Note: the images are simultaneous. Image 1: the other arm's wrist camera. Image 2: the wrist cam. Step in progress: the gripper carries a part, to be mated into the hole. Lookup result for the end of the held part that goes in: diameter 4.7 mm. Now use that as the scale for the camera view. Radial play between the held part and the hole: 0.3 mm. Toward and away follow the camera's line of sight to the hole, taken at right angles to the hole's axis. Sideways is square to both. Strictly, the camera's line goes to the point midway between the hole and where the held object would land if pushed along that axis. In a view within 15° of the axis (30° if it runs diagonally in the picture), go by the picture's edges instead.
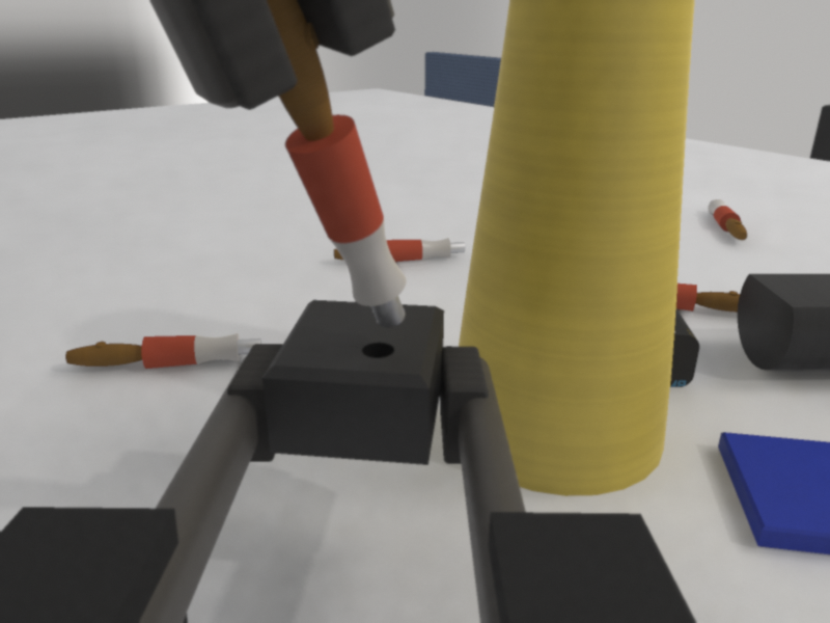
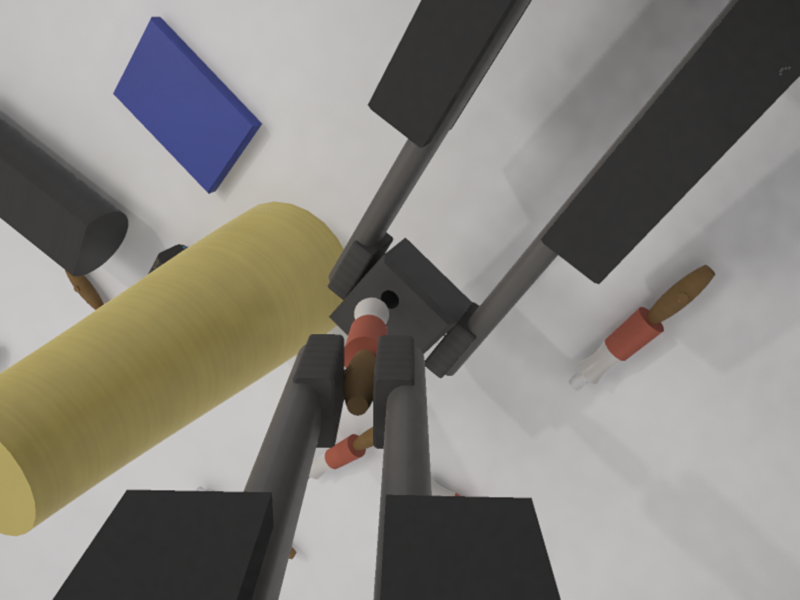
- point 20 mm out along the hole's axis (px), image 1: (375, 234)
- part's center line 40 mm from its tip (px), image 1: (302, 89)
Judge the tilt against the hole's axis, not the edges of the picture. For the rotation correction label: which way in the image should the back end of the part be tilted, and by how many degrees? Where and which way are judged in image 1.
Right, 16°
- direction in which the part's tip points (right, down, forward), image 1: [0.26, 0.73, 0.64]
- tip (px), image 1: (391, 318)
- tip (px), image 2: (373, 305)
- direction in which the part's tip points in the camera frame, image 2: [0.01, -0.32, 0.95]
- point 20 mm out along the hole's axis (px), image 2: (358, 330)
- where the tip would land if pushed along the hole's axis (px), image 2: (380, 298)
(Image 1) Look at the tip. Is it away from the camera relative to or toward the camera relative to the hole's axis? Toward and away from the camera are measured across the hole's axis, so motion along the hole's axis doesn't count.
away
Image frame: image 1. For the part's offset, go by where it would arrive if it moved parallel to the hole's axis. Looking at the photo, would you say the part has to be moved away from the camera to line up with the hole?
No
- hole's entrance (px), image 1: (378, 350)
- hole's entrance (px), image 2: (389, 299)
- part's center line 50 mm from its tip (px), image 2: (359, 392)
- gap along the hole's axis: 5.1 mm
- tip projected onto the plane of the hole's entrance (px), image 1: (391, 345)
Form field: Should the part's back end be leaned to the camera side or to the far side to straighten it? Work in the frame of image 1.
The back end should be leaned 15° to the far side.
